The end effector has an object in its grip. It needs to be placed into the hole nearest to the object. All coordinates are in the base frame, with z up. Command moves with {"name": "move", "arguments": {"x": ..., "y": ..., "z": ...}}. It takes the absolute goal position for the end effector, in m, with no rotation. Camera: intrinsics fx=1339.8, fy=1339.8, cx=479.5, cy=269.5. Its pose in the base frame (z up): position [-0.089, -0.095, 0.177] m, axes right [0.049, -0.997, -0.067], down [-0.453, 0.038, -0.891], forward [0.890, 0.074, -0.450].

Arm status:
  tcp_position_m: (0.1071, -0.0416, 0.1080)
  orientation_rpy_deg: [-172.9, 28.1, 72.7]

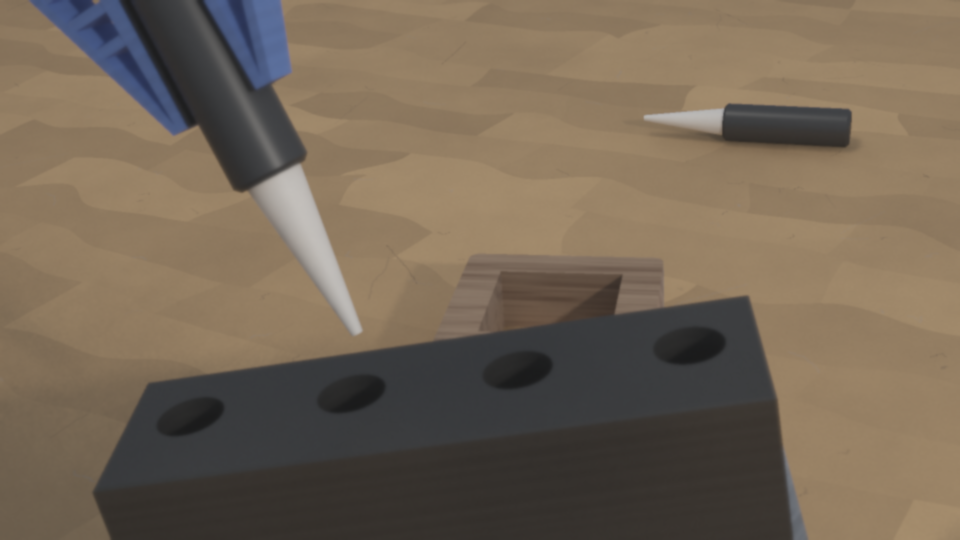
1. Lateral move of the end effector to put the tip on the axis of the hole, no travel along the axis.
{"name": "move", "arguments": {"x": 0.1025, "y": -0.0393, "z": 0.1077}}
